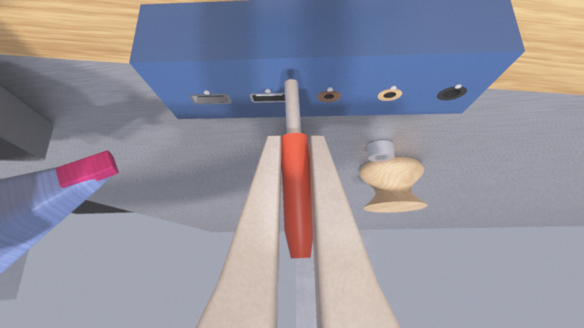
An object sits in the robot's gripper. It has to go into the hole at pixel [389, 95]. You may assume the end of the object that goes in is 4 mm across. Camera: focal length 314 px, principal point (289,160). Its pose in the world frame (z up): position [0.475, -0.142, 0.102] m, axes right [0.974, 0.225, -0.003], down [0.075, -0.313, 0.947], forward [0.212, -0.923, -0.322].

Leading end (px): (291,81)
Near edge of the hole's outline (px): (390,91)
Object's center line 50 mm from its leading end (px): (300,257)
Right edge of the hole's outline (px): (396,94)
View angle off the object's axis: 59 degrees
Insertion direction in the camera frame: [0.00, -0.95, 0.32]
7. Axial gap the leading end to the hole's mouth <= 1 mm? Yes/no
No
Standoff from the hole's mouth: 7.4 mm
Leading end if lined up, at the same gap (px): (391,113)
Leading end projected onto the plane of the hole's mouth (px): (291,60)
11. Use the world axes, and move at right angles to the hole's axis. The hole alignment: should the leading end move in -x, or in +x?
+x
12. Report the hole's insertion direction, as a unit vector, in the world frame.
[0.00, 0.00, -1.00]
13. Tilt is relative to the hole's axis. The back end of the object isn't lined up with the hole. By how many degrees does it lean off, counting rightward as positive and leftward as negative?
+2°
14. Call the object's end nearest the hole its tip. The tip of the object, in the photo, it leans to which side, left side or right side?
left
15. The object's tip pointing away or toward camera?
toward
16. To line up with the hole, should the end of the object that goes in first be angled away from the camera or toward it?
away
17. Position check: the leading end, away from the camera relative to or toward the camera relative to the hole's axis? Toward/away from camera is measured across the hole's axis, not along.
Toward
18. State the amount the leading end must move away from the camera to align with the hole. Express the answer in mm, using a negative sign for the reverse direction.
+26.9
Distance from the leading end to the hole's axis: 41.3 mm
